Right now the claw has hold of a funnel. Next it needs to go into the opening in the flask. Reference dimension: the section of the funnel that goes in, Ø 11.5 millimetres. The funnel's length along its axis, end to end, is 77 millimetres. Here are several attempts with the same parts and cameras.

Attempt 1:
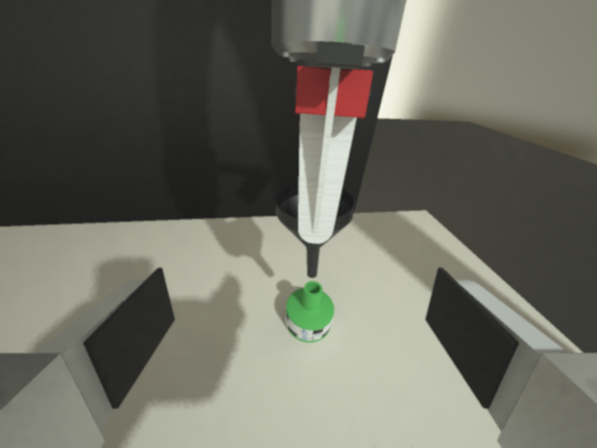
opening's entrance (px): (313, 288)

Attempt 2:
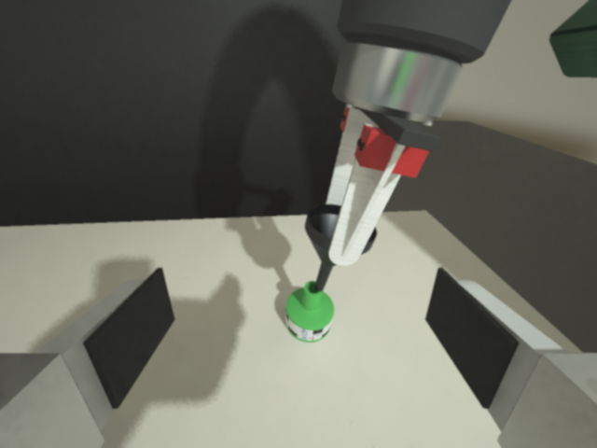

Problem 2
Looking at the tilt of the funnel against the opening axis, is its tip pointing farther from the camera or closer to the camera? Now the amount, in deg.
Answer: 3° closer
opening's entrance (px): (313, 288)

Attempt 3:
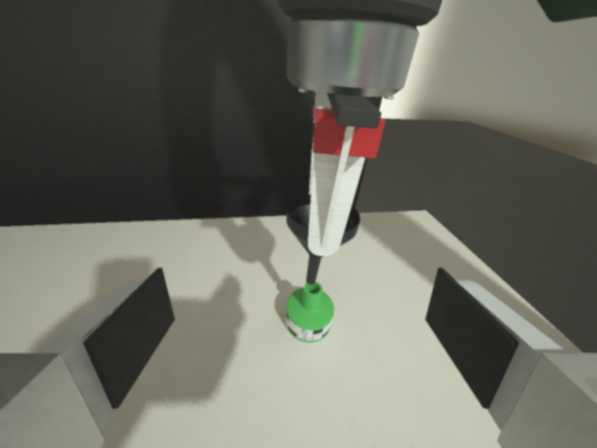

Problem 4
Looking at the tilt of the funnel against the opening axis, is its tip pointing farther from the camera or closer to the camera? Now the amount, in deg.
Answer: 2° closer
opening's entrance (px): (313, 288)

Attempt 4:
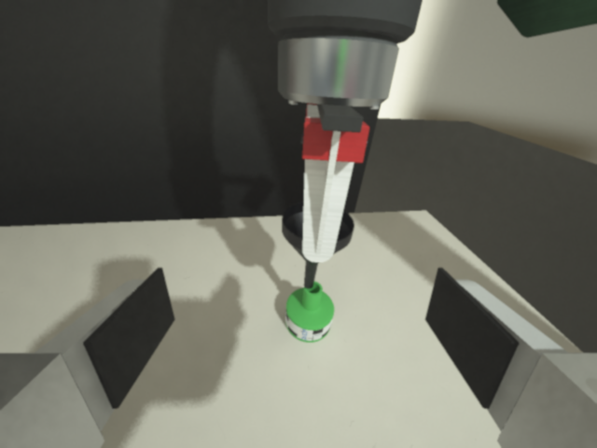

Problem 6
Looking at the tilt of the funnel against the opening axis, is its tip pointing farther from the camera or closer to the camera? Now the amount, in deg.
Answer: 0°
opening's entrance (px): (313, 288)

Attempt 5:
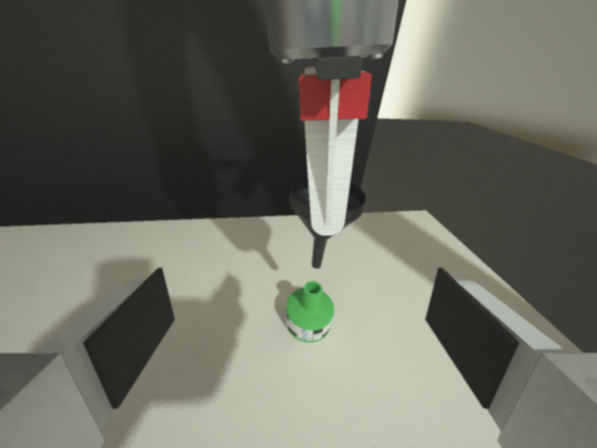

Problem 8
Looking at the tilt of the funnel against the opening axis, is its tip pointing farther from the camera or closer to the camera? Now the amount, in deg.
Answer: 0°
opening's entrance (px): (313, 288)

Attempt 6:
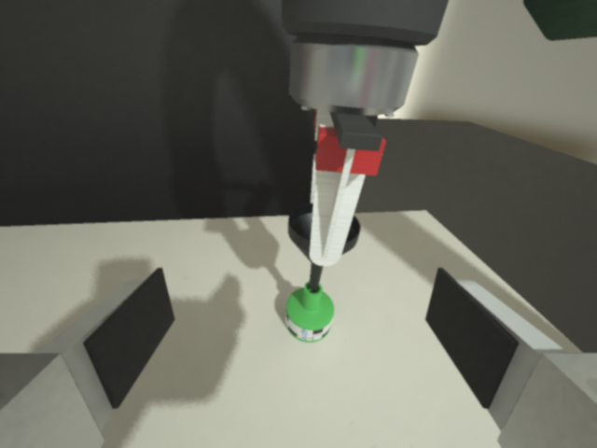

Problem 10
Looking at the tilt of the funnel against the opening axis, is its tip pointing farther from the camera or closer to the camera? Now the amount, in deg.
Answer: 0°
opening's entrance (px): (313, 288)

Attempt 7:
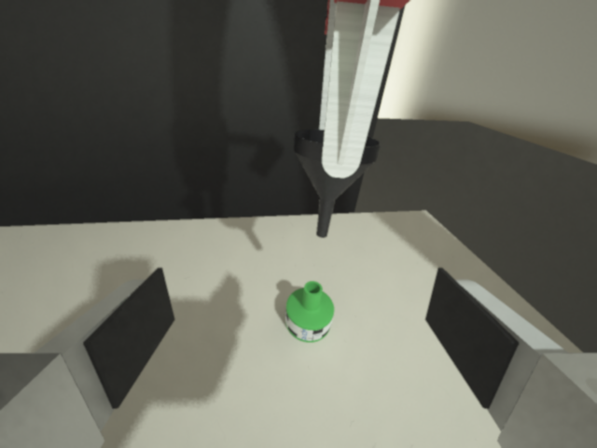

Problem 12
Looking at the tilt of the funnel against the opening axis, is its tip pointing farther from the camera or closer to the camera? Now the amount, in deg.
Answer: 5° closer
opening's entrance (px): (313, 288)

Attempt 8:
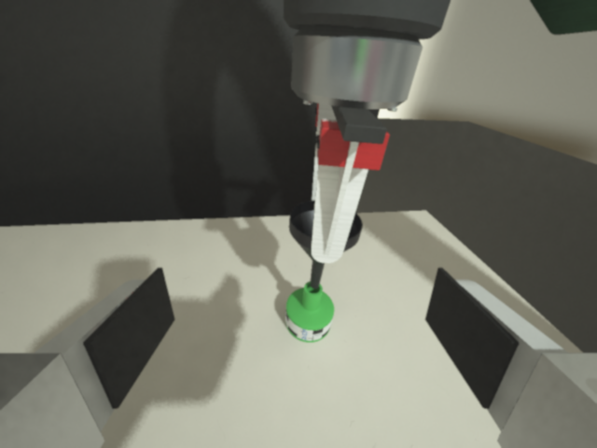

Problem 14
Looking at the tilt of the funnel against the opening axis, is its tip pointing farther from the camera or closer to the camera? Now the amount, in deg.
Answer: 0°
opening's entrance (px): (313, 288)
